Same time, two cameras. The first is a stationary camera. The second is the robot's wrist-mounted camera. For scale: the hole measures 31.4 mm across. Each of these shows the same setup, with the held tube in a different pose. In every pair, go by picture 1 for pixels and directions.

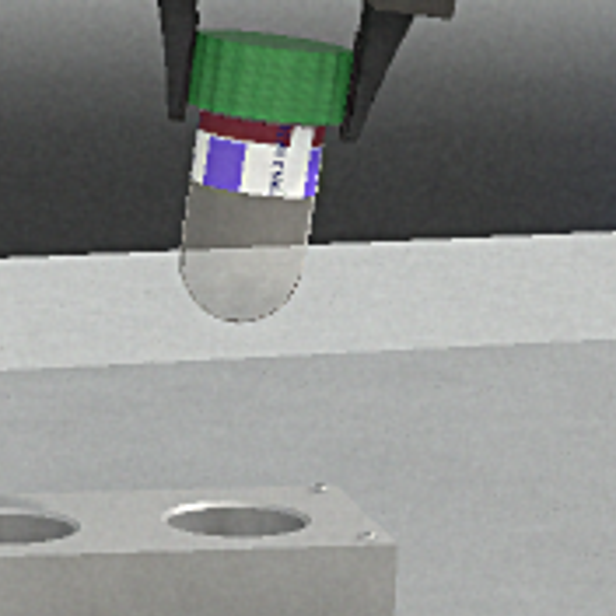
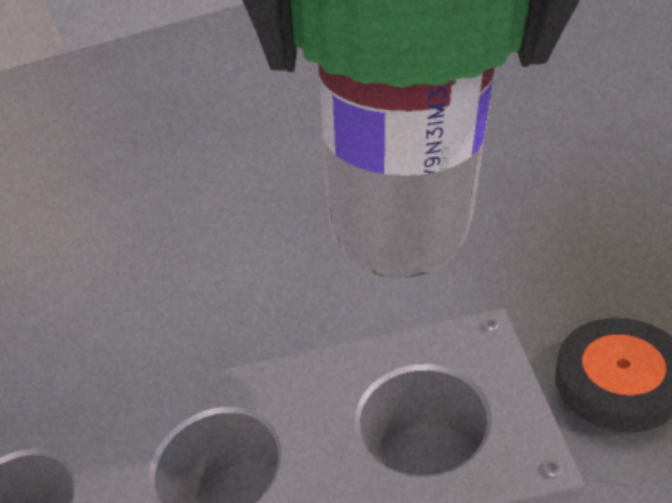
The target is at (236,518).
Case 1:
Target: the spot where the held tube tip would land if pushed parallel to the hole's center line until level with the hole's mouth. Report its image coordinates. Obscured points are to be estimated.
(226,508)
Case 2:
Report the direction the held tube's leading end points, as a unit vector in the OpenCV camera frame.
[-0.11, 0.93, 0.35]

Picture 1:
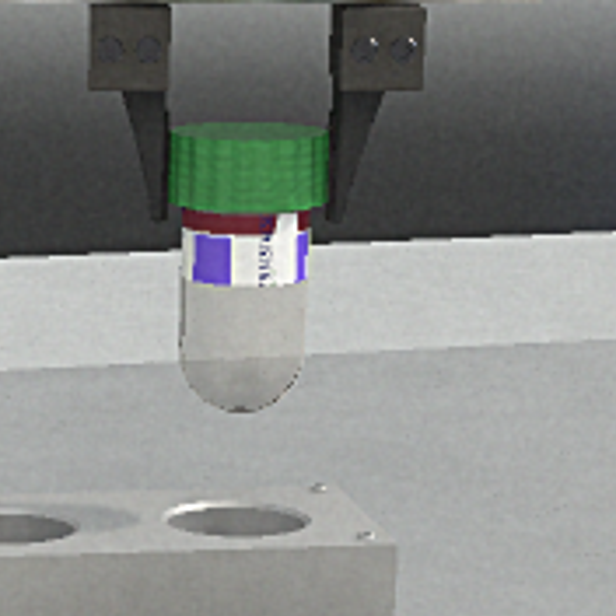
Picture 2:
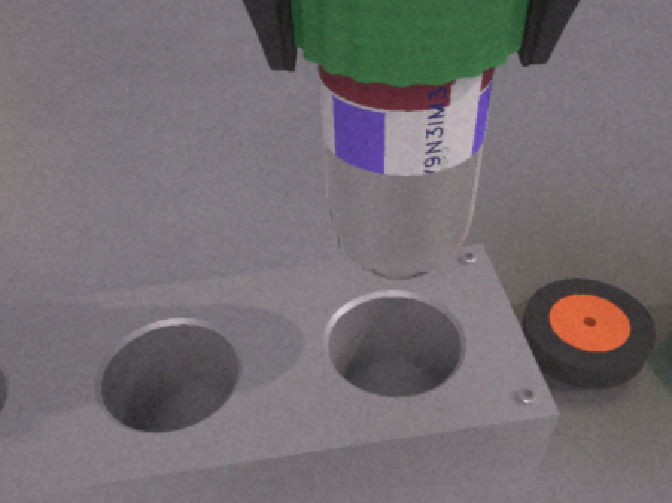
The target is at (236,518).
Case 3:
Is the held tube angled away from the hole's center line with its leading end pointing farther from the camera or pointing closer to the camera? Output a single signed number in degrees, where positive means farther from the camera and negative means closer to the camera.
0
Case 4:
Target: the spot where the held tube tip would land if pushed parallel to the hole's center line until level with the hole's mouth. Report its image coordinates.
(236,518)
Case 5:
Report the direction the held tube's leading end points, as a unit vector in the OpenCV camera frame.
[0.01, 0.94, 0.34]

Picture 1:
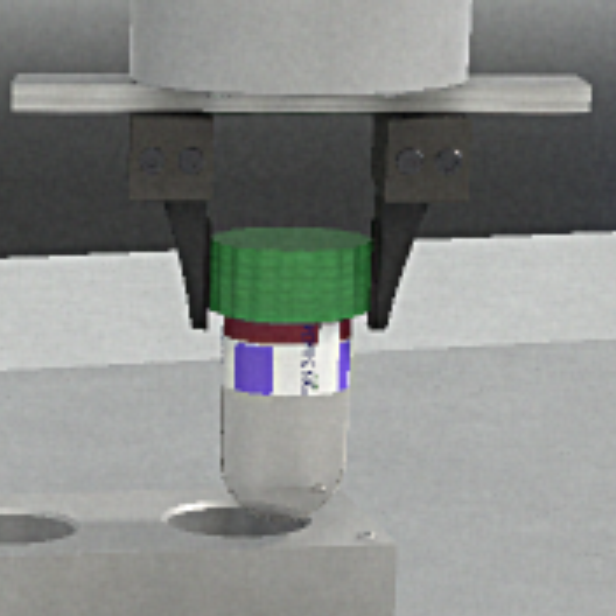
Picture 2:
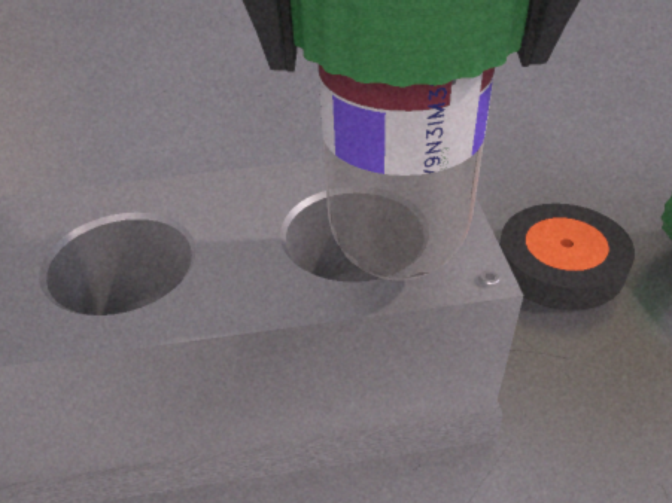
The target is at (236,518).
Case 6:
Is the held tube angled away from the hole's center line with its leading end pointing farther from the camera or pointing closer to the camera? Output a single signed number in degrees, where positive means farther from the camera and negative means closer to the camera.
0
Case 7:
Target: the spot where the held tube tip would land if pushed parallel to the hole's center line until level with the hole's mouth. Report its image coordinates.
(279,535)
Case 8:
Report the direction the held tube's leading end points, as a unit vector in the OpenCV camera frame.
[0.01, 0.94, 0.34]

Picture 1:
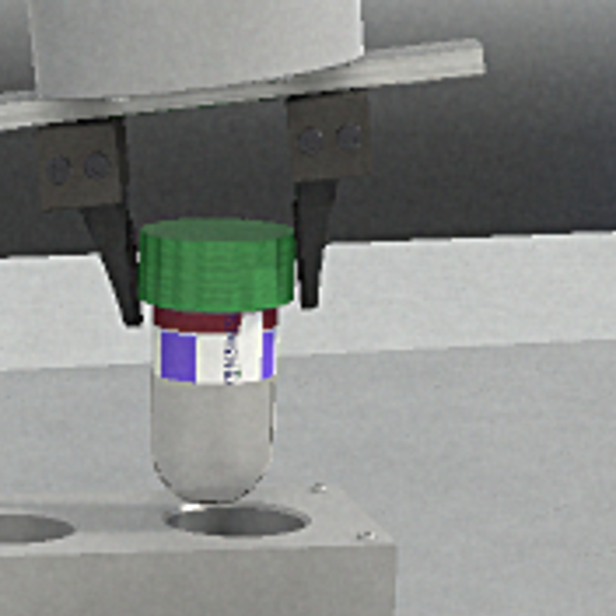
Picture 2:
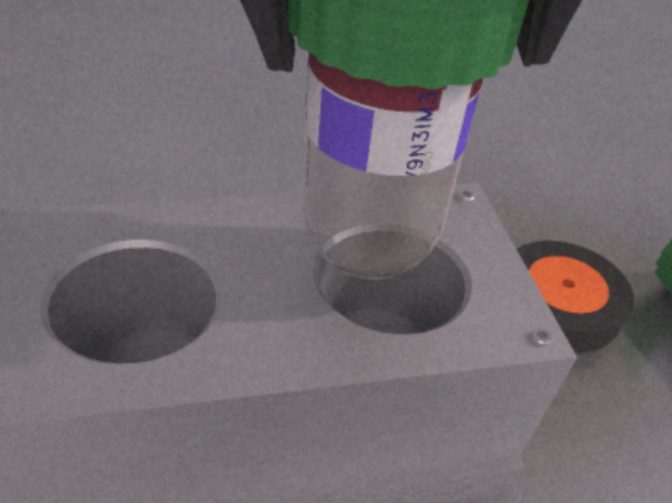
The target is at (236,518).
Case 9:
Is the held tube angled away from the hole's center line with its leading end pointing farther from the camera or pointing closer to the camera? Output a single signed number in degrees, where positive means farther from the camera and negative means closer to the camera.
0
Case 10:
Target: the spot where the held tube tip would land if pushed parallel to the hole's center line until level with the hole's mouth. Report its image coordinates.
(209,517)
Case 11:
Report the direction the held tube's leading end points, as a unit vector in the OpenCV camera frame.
[0.01, 0.94, 0.34]

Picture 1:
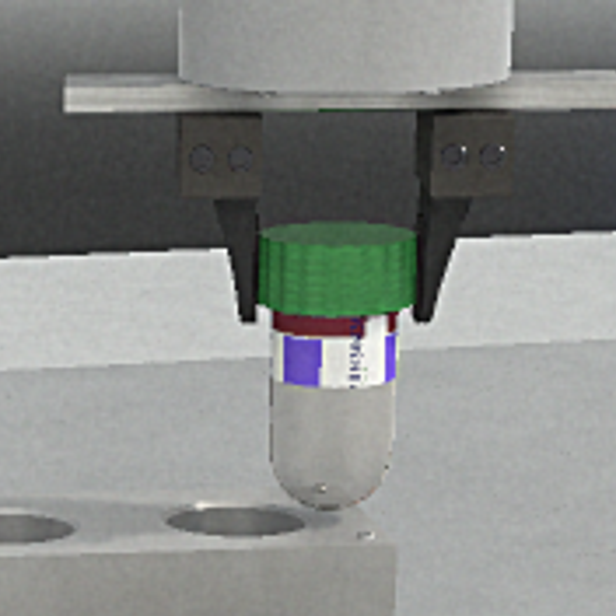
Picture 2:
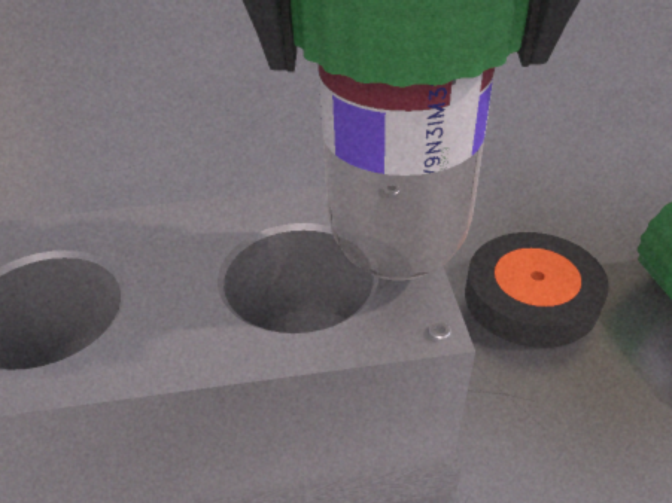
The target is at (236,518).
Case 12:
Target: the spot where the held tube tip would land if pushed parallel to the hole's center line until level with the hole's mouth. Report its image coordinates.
(327,518)
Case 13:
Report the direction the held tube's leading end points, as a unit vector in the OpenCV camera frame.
[0.02, 0.94, 0.34]

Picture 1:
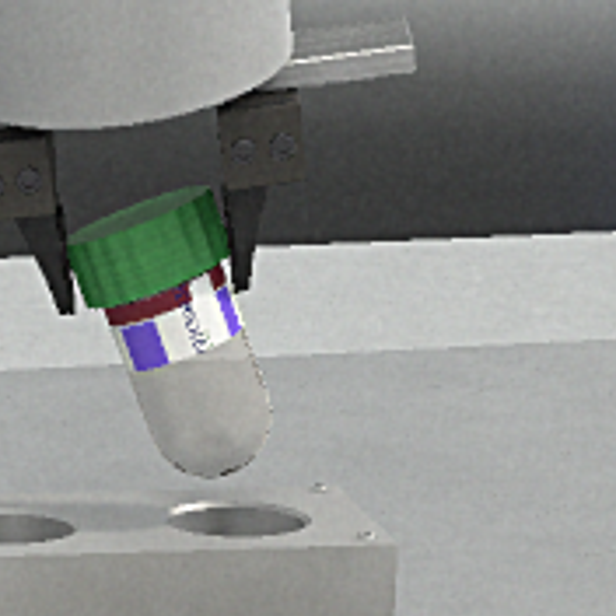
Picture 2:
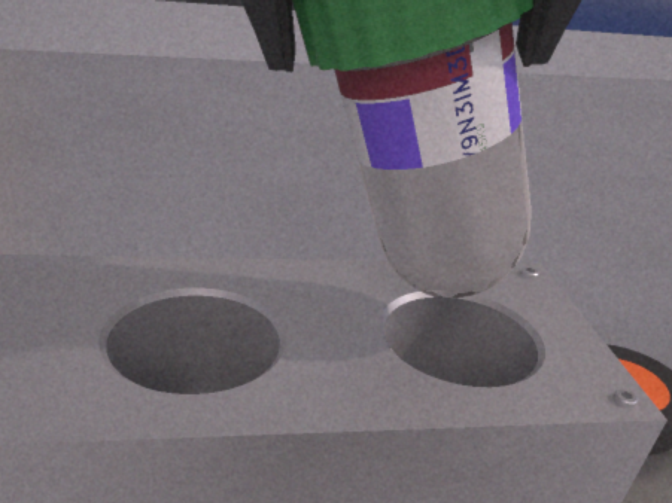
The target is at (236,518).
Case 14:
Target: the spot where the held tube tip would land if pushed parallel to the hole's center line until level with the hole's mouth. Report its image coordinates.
(228,517)
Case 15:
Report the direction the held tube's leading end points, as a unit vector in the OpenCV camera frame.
[0.37, 0.89, 0.28]
